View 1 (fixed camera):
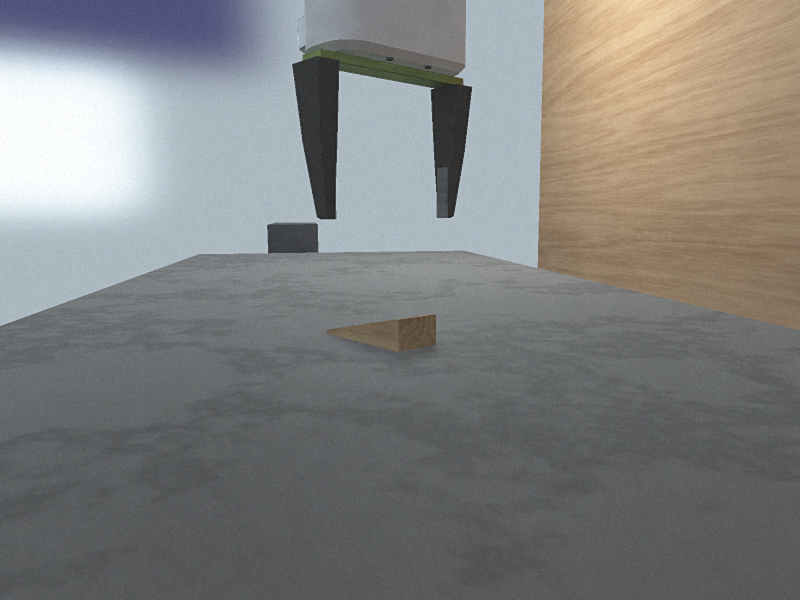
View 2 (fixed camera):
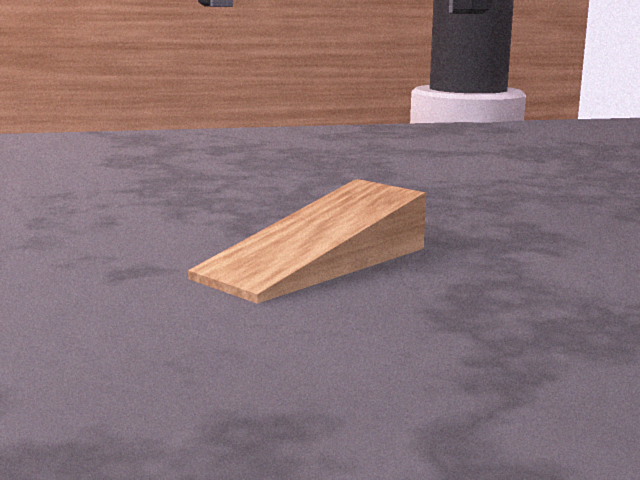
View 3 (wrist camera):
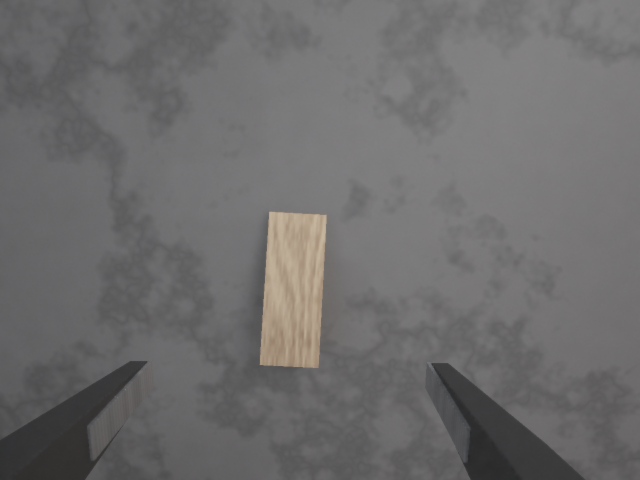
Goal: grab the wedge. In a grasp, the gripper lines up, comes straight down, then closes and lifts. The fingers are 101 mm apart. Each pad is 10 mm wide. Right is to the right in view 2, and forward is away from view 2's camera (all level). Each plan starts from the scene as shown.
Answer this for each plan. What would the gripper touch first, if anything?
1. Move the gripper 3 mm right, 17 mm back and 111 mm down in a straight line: The table
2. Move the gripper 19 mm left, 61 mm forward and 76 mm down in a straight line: The wedge
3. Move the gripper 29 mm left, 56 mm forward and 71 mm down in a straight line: The wedge
